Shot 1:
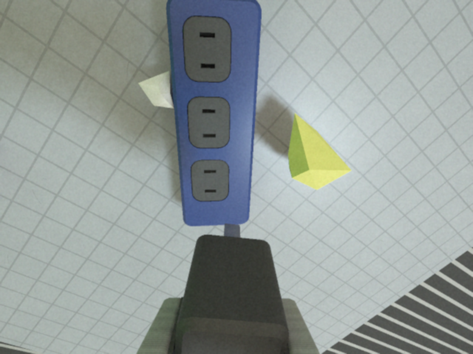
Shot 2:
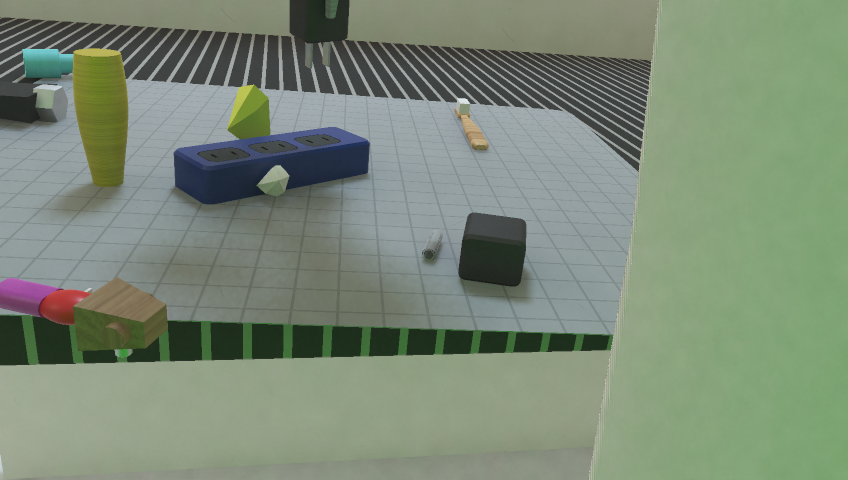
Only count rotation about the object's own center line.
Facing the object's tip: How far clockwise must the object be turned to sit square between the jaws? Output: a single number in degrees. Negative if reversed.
+6
